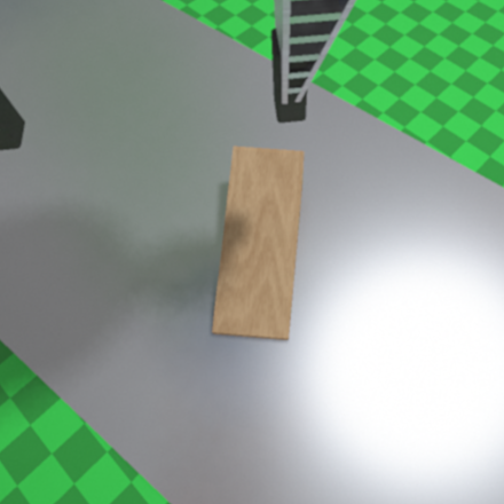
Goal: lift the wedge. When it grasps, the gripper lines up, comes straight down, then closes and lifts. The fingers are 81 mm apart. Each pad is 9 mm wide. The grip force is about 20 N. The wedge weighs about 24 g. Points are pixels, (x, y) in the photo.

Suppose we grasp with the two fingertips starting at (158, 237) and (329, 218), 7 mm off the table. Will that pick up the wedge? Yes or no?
Yes
